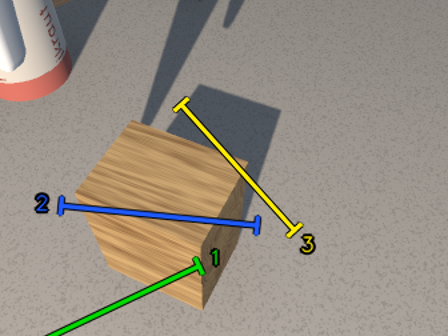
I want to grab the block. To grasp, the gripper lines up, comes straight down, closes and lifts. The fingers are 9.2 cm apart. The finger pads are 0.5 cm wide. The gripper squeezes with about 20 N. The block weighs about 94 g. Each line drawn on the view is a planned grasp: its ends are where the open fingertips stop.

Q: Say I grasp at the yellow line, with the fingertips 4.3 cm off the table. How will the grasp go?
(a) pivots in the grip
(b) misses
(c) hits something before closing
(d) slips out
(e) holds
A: b
